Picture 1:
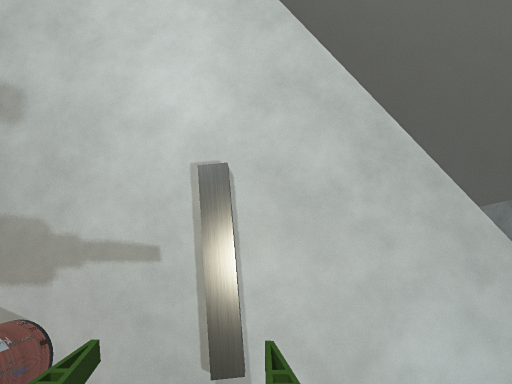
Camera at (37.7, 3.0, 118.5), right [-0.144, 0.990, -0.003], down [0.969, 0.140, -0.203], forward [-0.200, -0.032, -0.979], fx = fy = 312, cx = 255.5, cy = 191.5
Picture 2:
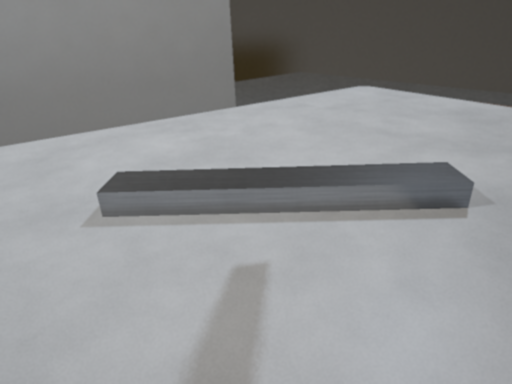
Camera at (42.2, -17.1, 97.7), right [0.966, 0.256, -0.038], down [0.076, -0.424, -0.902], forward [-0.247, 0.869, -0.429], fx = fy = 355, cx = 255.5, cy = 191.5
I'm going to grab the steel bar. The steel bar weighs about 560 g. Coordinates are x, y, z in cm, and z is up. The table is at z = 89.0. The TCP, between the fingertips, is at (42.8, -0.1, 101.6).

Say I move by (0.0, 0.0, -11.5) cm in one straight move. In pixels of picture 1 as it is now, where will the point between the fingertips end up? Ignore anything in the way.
(213, 311)

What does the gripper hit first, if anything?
Nothing
